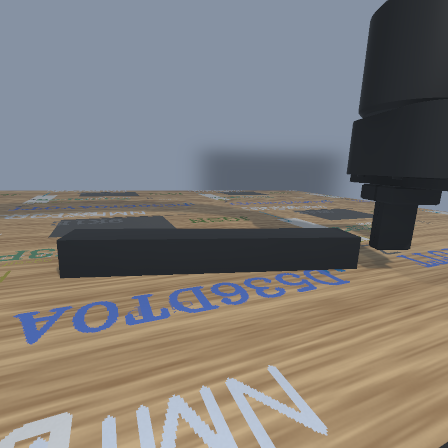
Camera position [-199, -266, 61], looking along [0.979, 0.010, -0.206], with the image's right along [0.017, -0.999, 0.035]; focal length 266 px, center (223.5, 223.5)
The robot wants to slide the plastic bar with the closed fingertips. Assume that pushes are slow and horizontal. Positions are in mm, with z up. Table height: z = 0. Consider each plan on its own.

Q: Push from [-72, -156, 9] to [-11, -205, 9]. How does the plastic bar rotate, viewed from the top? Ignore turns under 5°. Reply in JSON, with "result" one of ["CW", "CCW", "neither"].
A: {"result": "CW"}

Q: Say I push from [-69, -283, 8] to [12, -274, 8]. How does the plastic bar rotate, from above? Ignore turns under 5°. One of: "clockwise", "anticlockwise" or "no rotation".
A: anticlockwise

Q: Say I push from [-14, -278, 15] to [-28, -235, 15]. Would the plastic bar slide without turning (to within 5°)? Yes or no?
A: Yes

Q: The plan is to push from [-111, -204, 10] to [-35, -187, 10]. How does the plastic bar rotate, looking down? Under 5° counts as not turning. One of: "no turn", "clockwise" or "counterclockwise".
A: clockwise

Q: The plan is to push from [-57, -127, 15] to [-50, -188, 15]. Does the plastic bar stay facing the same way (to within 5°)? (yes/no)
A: yes
